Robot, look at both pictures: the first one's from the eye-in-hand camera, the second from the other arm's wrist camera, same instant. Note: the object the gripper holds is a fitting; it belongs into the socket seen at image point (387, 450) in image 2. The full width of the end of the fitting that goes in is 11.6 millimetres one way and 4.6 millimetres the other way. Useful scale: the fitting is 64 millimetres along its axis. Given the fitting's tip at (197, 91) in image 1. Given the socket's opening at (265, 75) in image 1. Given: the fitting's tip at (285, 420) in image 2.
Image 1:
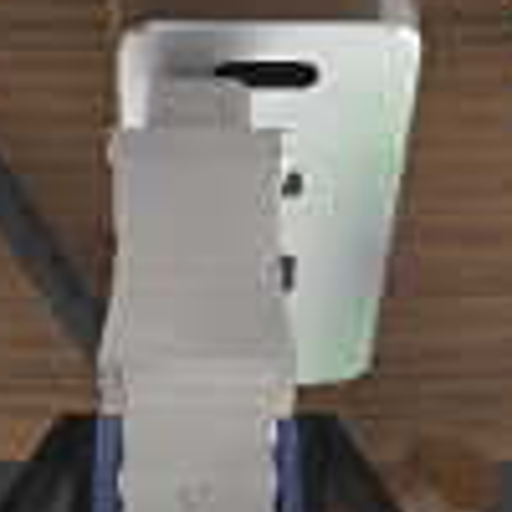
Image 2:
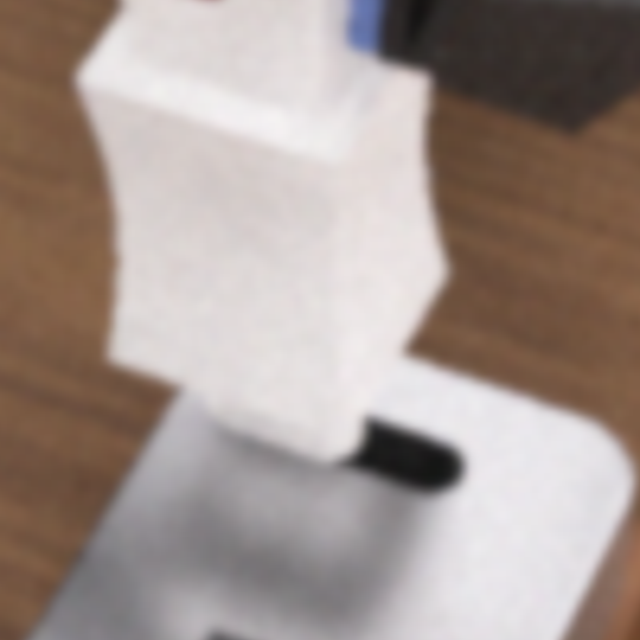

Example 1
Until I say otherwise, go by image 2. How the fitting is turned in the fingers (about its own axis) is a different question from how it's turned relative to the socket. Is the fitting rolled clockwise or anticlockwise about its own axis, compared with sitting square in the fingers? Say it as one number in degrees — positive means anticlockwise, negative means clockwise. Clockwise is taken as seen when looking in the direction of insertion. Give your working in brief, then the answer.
Across its tip, its midline runs from (217, 396) to (354, 444)
Square in the fingers, that would run from (217, 396) to (354, 444)
So it's rolled about 0°
So: 0
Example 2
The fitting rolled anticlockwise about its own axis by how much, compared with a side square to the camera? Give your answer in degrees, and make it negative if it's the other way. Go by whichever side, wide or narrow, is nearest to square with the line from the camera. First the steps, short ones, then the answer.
Across its tip, its midline runs from (217, 396) to (354, 444)
Square to the camera, that would run from (209, 424) to (360, 416)
So it's rolled about 28° clockwise
So: -28
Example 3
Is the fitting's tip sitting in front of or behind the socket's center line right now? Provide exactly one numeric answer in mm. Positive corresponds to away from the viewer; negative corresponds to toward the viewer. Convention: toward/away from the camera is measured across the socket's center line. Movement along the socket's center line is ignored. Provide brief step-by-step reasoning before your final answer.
Image 2: tip at (285, 420), socket at (387, 450)
Image 1: tip at (197, 91), socket at (265, 75)
Let g be the gap along the axis, d the offset away from image 2's camera, and s the offset to the right in image 2
s ≈ -7.2 mm
In image 2 it looks 2.5 mm out along the axis: 0.59 g + 0.81 d + 0.02 s = 2.5
In image 1 it looks 1.5 mm out along the axis: 0.78 g - 0.57 d - 0.26 s = 1.5
Solving: g = 1.2 mm, d = 2.4 mm
So: 2.4
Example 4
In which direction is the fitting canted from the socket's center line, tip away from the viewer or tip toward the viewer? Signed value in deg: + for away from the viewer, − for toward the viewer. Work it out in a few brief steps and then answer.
Tip at (285, 420)
30 mm back along its center line: (268, 133)
If it were straight, that would be at (262, 144)
The difference has a component of 10.3 px away from the viewer
At about 11.69 px/mm, that's 10.3 / 11.69 = 0.9 mm
Its back end leans asin(0.9 / 30) = 2° that way, so its tip points toward the viewer
So: -2
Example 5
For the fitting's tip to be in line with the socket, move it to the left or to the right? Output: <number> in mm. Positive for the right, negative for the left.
7.2
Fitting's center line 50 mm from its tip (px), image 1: (197, 503)
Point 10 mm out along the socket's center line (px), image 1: (268, 148)
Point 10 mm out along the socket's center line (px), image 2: (384, 365)
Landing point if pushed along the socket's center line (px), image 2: (286, 430)
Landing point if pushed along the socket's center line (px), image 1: (197, 82)
